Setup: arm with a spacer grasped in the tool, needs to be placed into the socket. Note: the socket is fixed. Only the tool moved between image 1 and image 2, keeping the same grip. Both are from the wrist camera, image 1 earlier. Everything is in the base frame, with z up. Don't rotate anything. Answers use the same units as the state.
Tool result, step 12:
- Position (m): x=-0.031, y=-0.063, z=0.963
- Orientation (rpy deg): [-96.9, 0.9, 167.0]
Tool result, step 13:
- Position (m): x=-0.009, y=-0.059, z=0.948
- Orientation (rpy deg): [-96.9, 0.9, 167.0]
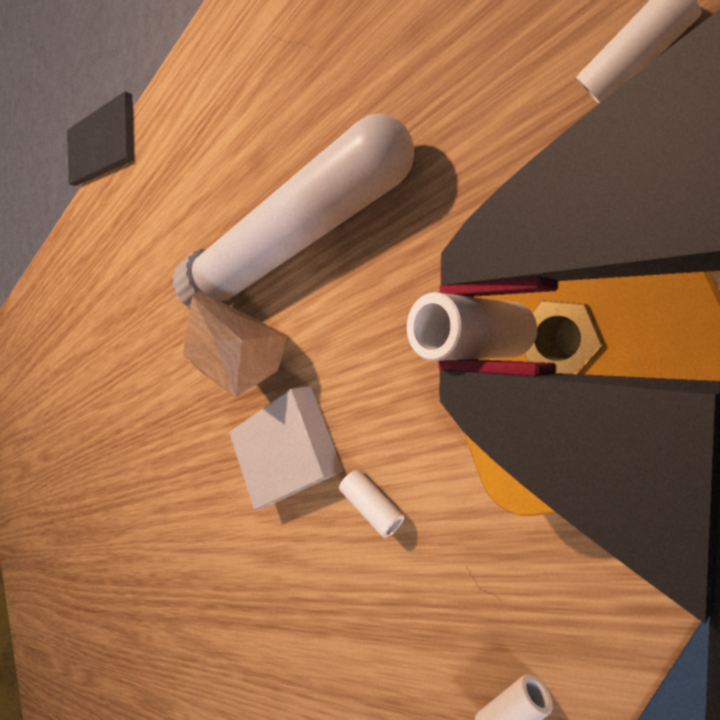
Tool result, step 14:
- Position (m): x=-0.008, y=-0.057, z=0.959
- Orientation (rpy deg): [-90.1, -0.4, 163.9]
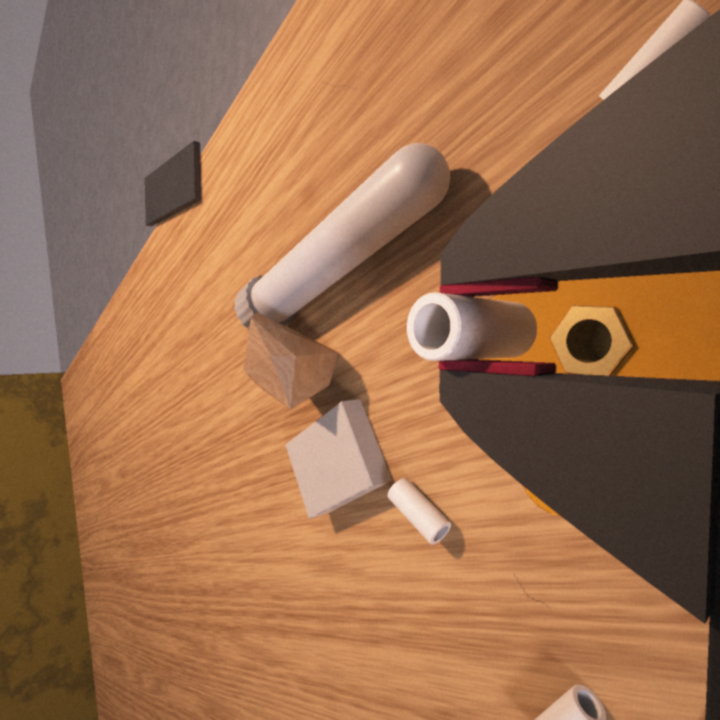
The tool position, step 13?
x=-0.009, y=-0.059, z=0.948

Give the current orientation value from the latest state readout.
[-90.1, -0.4, 163.9]

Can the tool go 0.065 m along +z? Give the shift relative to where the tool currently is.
x=0.000, y=0.000, z=0.065
